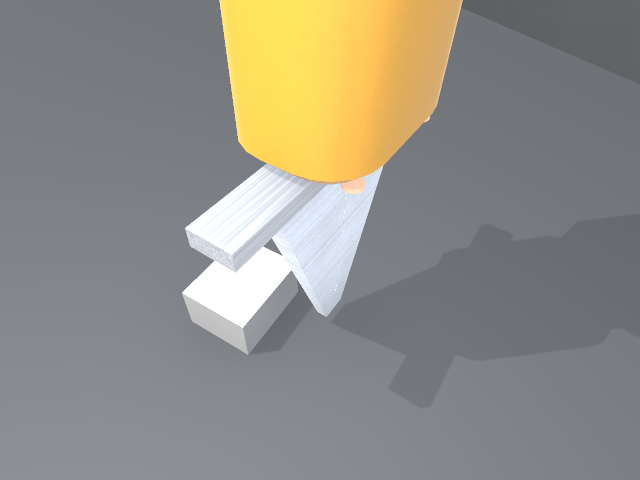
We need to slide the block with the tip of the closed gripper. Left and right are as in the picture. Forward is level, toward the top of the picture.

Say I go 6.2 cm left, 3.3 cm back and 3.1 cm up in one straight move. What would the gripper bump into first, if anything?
Nothing
